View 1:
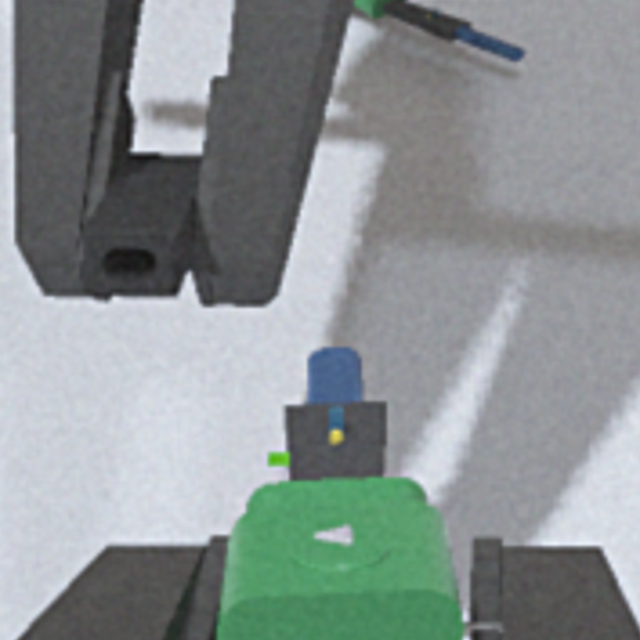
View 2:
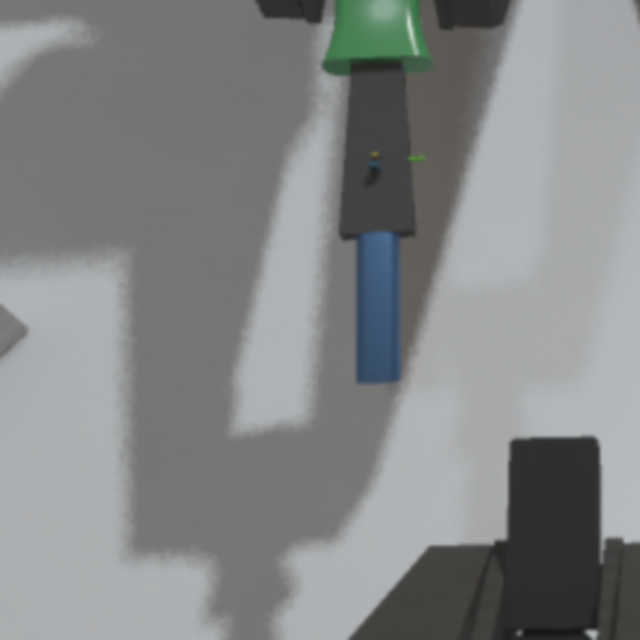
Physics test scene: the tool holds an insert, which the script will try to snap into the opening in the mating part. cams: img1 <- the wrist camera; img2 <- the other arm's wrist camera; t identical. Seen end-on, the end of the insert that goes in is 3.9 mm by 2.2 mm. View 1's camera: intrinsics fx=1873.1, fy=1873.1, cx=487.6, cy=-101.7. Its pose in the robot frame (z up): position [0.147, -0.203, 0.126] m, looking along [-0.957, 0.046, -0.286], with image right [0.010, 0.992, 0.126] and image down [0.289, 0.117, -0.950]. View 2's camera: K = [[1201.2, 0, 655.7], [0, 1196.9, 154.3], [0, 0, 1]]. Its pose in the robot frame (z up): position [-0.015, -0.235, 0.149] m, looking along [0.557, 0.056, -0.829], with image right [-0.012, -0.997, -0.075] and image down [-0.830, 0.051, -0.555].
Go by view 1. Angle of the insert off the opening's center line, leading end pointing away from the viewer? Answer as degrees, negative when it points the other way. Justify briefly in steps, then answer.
If it were straight, the insert would be seen about 21° from end-on
It's seen about 16° from end-on
Its rear end leans 21 - 16 = 5° toward the viewer, so its leading end points away from the viewer
=> 5
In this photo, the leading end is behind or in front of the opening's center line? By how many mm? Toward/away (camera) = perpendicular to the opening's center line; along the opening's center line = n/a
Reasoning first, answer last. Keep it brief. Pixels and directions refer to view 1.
View 1: leading end at (334, 361), opening at (130, 264)
View 2: leading end at (378, 382), opening at (556, 442)
Let g be the gap along the axis, d the offset away from view 1's camera, and s the offset to the right in view 1
s ≈ 16.5 mm
In view 1 it looks 0.0 mm out along the axis: 0.34 g + 0.93 d - 0.16 s = 0.0
In view 2 it looks 5.2 mm out along the axis: 0.98 g - 0.17 d - 0.06 s = 5.2
Solving: g = 6.4 mm, d = 0.5 mm
=> 0.5 mm behind
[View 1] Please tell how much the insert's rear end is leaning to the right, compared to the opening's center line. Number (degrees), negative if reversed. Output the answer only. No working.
2
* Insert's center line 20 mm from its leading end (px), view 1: (336, 455)
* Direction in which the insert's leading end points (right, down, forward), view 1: [-0.09, -0.04, 1.00]
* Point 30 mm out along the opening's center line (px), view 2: (559, 111)
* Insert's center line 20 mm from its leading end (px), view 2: (378, 165)
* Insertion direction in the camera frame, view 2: [0.02, 0.91, -0.40]
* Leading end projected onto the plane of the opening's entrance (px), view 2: (373, 456)
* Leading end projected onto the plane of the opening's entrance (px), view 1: (338, 331)
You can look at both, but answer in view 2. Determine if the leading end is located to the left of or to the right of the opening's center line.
Left
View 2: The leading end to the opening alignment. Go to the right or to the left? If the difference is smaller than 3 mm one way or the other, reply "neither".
Right
